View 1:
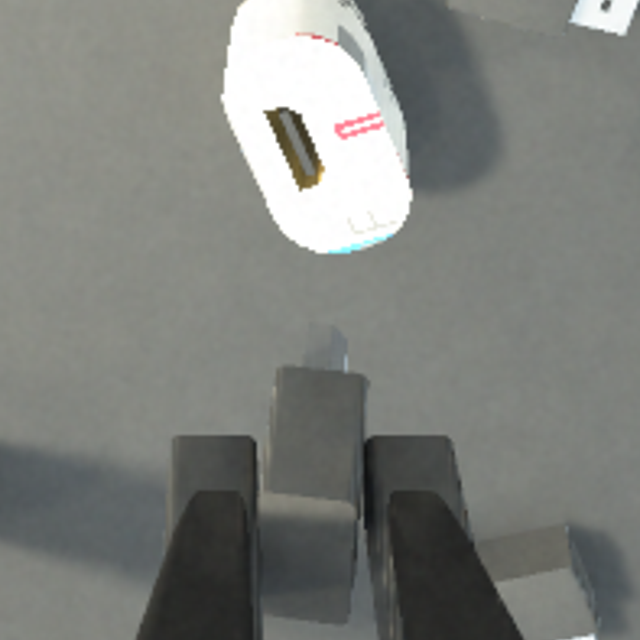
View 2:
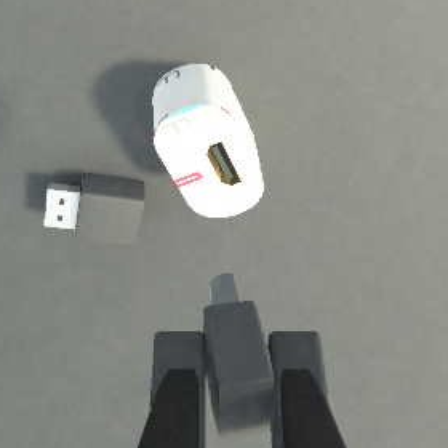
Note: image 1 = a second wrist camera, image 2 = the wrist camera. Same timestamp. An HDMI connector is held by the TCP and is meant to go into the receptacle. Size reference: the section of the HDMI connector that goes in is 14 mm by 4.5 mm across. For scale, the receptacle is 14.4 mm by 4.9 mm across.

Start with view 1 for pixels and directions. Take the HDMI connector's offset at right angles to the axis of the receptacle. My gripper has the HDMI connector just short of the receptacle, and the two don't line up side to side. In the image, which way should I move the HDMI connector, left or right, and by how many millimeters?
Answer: Left, 4.5 mm
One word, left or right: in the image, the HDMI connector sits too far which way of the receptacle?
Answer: right
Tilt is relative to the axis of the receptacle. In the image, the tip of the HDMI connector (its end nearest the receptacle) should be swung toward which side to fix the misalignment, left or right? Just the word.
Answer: left
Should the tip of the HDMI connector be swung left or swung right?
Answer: It should be swung left.
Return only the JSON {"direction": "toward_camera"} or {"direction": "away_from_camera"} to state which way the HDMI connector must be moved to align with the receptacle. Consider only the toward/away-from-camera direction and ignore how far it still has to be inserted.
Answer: {"direction": "toward_camera"}
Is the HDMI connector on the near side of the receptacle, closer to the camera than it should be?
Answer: No
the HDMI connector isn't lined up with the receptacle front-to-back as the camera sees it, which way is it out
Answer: back, away from the camera
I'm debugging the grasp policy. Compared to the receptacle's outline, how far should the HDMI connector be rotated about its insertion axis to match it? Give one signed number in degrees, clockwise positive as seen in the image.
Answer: -22°
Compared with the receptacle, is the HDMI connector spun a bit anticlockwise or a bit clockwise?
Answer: clockwise
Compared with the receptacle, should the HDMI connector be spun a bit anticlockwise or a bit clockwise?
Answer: anticlockwise
